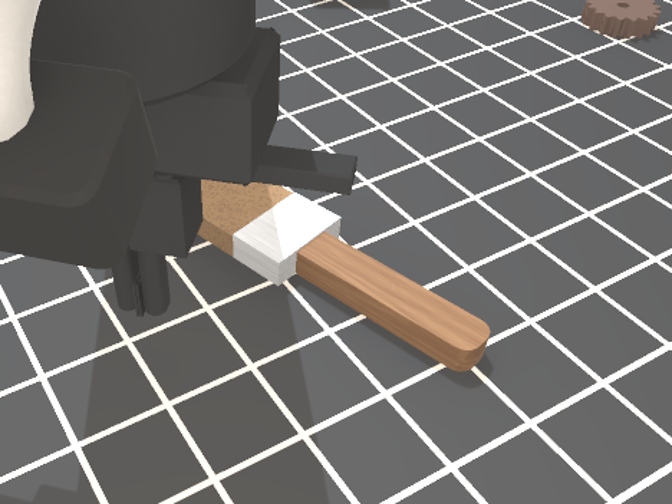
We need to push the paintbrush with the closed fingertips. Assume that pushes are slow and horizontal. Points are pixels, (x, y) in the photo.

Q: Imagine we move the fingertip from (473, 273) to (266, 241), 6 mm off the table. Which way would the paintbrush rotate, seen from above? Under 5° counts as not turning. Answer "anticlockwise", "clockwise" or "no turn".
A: no turn
